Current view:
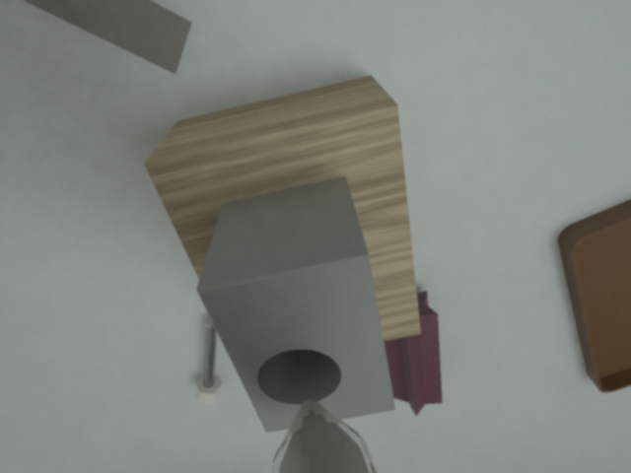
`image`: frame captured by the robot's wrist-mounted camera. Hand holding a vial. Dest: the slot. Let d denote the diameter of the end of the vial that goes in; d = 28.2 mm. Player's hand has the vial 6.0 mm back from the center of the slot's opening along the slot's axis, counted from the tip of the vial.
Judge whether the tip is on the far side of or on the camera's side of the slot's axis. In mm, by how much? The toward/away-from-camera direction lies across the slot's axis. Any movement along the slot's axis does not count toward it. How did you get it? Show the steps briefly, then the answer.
Tip at (310, 408), slot at (299, 378)
Gap along the axis ≈ 6.0 mm
Pushed straight in, it lands at (309, 393)
Its miss has a component of 15.7 px away from the camera
Scale that way ≈ 1.85 px/mm
Offset = 15.7 / 1.85 = 8.5 mm
Answer: 8.5 mm to the far side
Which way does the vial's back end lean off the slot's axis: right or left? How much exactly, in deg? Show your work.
Tip at (310, 408)
20 mm back along its center line: (319, 452)
If it were straight, that would be at (313, 468)
The difference has a component of 6.2 px right
At about 3.37 px/mm, that's 6.2 / 3.37 = 1.8 mm
Its back end leans asin(1.8 / 20) = 5° that way, so its tip points left
Answer: 5 degrees right
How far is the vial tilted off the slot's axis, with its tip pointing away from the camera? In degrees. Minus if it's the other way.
+19
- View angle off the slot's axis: 52 degrees
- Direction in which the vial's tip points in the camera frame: [-0.14, -0.22, 0.96]
